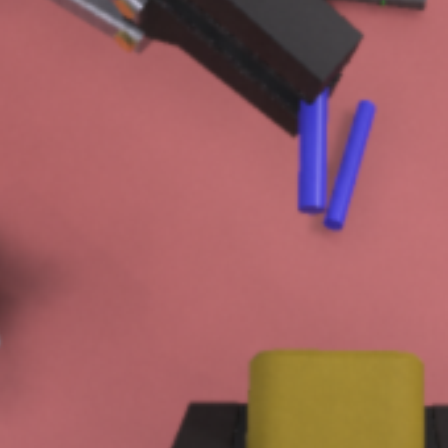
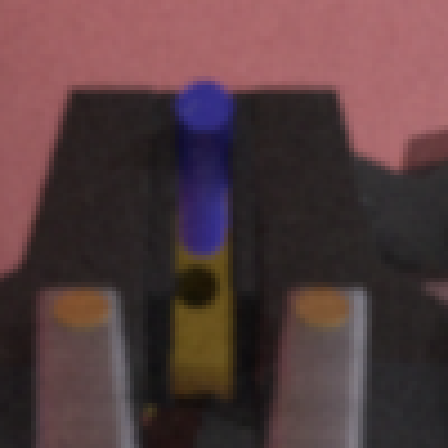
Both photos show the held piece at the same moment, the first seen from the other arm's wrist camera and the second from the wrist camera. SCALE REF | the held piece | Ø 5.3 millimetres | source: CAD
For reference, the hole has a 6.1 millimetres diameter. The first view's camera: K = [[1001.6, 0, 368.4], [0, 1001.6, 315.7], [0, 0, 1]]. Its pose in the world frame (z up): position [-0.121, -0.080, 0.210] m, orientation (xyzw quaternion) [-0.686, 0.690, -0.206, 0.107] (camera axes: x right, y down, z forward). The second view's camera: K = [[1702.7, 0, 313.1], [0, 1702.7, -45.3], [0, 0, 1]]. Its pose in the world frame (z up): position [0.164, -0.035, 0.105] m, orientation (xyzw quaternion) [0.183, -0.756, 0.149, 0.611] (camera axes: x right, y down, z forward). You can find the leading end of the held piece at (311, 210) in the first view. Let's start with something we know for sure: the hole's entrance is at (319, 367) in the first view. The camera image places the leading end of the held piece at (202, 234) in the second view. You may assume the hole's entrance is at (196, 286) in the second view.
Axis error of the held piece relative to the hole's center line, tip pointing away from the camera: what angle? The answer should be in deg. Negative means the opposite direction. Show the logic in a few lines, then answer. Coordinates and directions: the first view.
Tip at (311, 210)
20 mm back along its center line: (313, 109)
If it were straight, that would be at (313, 109)
The difference has a component of 0.0 px away from the camera
At about 2.09 px/mm, that's 0.0 / 2.09 = 0.0 mm
Its back end leans asin(0.0 / 20) = 0° that way
Answer: 0

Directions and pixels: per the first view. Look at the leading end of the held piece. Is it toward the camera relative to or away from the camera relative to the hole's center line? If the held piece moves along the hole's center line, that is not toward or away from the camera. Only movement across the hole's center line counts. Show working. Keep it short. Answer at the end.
The first view: tip at (311, 210), hole at (319, 367)
The second view: tip at (202, 234), hole at (196, 286)
Let g be the gap along the axis, d the offset away from the first view's camera, and s the offset to the right in the first view
s ≈ -2.0 mm
In the first view it looks 29.4 mm out along the axis: 0.99 g - 0.14 d = 29.4
In the second view it looks 0.6 mm across the axis (right is positive): -0.98 d + 0.2 s = 0.6
Solving: g = 29.6 mm, d = -1.0 mm
Answer: toward
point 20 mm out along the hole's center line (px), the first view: (321, 261)
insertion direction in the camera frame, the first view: [-0.01, 0.98, -0.20]
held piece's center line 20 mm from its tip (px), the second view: (203, 176)
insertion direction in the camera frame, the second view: [-0.06, 0.45, 0.89]
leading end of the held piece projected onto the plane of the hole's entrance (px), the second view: (200, 302)
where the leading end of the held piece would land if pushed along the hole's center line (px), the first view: (308, 366)
